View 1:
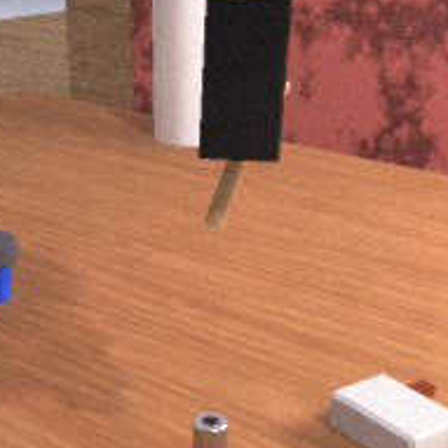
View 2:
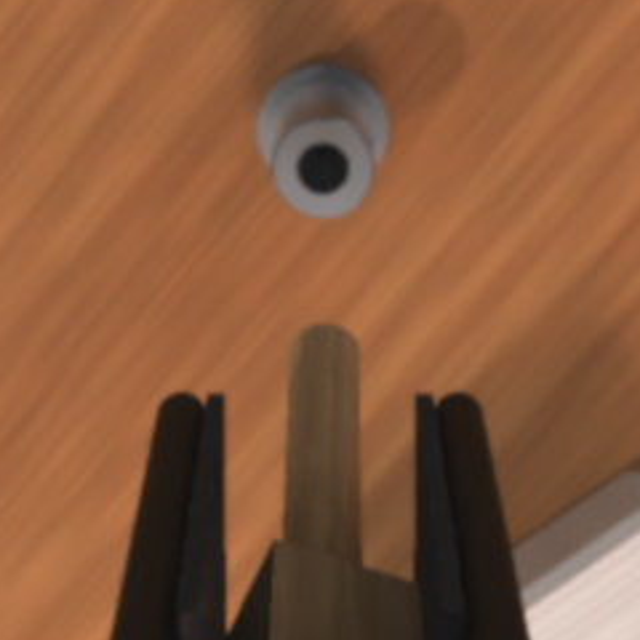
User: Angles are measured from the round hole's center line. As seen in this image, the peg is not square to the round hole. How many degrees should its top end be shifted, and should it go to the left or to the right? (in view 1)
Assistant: 18.5 degrees, to the left

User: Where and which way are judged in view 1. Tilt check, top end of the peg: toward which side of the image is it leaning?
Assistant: Right
